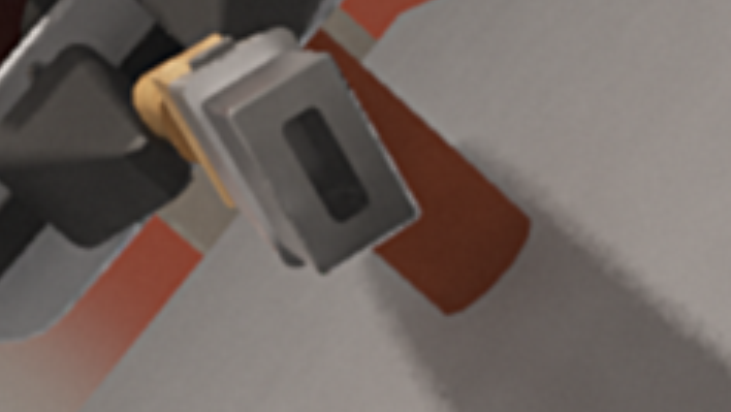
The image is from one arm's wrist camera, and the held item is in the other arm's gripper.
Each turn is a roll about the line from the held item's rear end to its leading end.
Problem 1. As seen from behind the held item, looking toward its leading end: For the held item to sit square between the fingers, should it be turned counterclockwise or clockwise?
Clockwise

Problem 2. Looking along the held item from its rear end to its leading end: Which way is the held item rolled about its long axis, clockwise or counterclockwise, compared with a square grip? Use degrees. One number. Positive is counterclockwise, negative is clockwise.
18

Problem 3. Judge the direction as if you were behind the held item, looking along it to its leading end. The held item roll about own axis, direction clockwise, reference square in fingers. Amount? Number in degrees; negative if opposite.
-18
